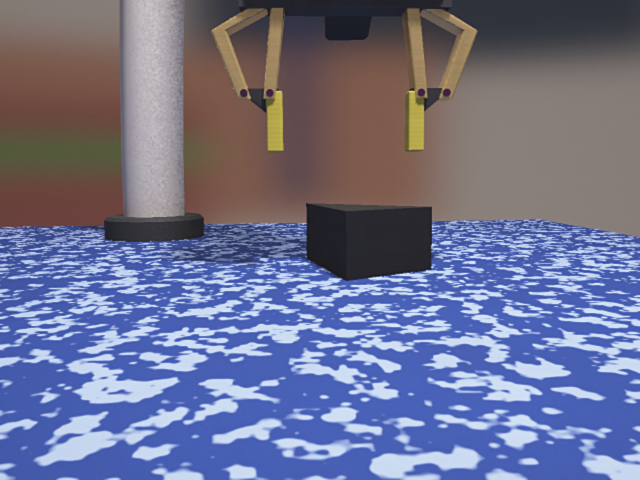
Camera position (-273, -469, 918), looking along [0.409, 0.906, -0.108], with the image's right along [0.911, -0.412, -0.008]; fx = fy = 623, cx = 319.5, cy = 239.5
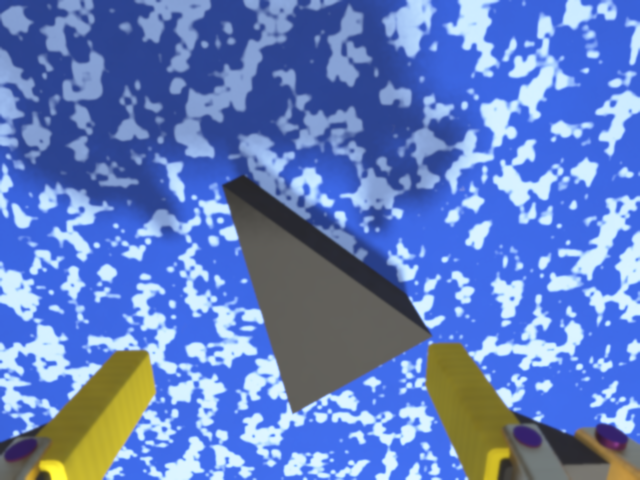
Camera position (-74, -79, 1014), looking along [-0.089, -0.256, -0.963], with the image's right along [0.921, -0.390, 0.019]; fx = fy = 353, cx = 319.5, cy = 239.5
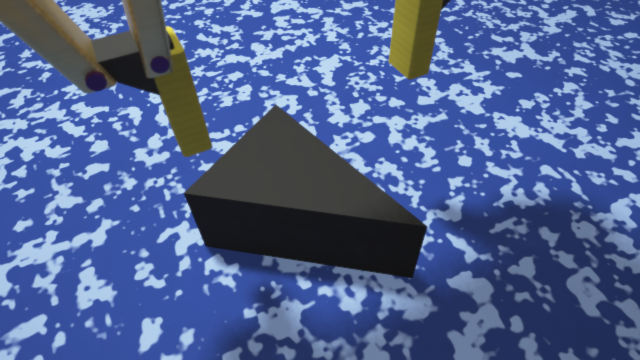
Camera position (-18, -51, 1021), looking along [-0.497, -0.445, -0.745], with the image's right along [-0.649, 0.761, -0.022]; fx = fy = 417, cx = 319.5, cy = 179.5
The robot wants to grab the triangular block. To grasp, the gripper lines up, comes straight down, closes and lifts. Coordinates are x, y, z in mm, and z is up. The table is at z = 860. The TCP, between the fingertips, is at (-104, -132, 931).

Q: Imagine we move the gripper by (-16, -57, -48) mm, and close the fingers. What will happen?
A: The fingers miss it, and close on air.
